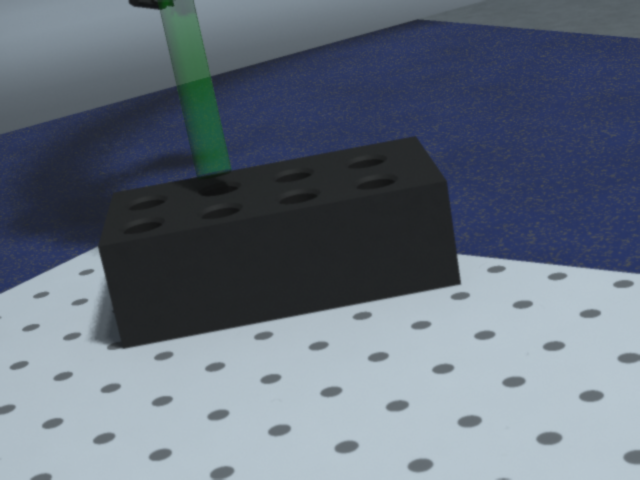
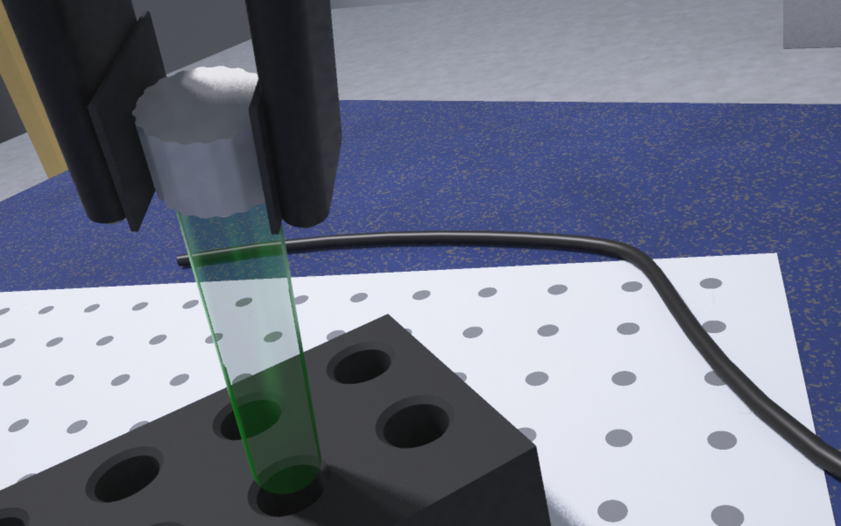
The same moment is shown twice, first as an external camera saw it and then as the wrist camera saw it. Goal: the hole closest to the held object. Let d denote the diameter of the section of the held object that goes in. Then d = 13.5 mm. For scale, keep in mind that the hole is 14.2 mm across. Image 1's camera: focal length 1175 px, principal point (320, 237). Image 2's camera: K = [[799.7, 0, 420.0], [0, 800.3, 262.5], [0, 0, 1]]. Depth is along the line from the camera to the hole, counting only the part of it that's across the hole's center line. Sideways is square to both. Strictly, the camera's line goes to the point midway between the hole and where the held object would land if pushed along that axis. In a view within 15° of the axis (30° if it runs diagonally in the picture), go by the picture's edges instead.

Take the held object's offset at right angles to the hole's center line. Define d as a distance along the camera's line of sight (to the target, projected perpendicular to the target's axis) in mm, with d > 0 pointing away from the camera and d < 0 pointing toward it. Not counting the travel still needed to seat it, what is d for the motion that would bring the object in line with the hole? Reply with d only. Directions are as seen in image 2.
0.6

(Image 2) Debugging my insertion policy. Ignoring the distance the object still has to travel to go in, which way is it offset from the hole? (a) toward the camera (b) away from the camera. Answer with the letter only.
a

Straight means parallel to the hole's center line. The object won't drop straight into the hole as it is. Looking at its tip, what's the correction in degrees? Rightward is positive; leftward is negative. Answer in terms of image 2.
+4.0°

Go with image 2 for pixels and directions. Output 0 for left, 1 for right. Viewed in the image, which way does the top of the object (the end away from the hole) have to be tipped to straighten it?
0

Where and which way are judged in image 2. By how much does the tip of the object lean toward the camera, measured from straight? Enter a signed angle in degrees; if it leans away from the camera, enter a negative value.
-20.2°

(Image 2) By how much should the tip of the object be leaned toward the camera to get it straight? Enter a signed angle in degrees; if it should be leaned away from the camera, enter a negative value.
20.2°

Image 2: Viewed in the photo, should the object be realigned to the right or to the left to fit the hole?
Left

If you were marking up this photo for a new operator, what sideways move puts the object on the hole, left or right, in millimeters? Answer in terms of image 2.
Left, 0.9 mm
